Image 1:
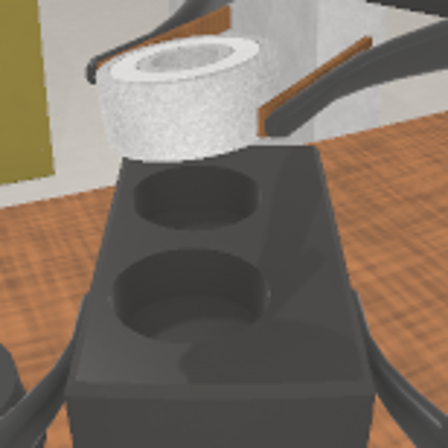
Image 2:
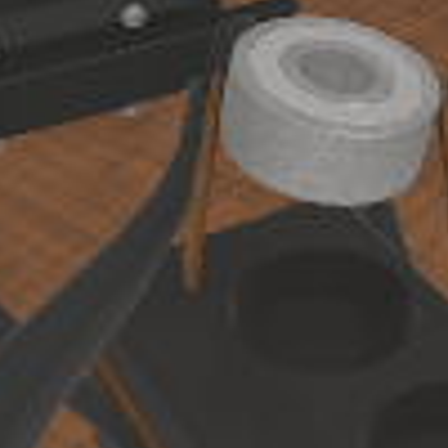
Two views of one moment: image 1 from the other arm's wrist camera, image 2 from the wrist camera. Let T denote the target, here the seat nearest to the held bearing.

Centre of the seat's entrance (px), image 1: x=189, y=292
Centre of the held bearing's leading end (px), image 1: x=196, y=126
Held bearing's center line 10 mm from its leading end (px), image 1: x=186, y=67
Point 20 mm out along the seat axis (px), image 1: x=186, y=198
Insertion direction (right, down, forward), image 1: [0.01, 0.94, 0.34]
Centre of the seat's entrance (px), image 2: x=323, y=307
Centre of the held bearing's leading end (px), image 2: x=320, y=139
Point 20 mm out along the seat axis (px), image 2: x=329, y=210
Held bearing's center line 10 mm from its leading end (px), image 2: x=335, y=81
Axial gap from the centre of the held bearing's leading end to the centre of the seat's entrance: 34 mm
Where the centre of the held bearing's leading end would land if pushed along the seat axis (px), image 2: x=311, y=310
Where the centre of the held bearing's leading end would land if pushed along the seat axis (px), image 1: x=200, y=293
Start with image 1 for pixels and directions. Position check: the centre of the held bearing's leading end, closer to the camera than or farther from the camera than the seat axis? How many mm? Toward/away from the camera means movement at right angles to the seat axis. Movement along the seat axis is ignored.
0 mm
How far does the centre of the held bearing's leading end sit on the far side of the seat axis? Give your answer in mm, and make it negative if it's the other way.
0
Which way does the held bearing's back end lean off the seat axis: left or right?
Left
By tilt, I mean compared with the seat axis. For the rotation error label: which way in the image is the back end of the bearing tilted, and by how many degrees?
Left, 7.7°
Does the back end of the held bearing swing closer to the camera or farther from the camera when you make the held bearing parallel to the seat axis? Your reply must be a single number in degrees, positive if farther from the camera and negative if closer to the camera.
-5.7
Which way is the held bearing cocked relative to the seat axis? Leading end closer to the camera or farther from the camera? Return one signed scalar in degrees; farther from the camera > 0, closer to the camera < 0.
-5.7
